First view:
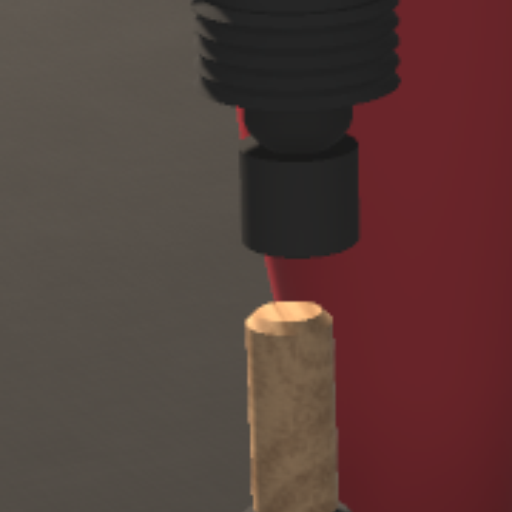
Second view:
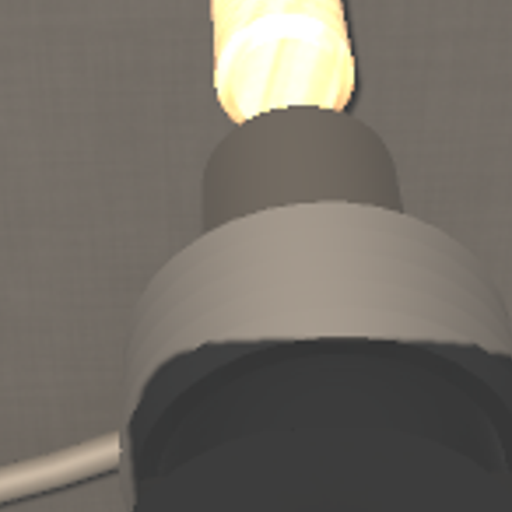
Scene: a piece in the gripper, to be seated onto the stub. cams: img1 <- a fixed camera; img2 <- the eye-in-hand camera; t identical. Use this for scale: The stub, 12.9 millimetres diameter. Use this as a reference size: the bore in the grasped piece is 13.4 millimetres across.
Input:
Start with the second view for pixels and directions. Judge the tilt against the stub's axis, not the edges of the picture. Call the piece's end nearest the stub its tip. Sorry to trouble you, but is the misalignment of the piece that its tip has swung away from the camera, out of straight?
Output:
No

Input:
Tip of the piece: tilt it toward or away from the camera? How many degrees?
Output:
Away, 2°

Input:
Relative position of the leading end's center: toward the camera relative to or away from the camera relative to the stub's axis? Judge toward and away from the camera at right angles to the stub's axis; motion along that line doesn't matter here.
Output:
Away

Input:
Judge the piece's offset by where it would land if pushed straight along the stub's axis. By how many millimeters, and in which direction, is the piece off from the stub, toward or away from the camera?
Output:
3.8 mm away from the camera
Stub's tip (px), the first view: x=288, y=311
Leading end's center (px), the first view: x=300, y=239
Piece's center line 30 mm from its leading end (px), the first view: x=296, y=40
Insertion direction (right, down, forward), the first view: [0.03, 0.98, 0.22]
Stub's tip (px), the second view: x=286, y=86
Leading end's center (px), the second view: x=299, y=189
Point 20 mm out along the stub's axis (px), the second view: x=300, y=202
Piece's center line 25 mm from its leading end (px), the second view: x=318, y=373
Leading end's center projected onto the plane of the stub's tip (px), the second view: x=290, y=121
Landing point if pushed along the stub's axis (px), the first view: x=303, y=317
